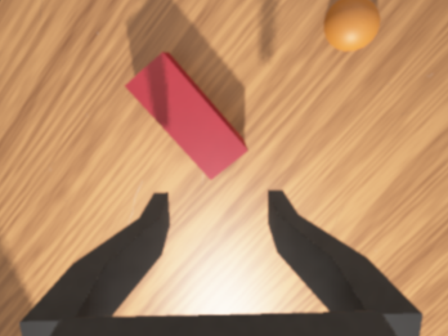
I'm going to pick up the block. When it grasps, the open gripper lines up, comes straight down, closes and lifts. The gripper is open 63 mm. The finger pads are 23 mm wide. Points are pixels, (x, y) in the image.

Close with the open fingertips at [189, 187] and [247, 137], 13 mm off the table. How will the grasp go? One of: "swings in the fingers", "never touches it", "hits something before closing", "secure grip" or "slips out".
secure grip
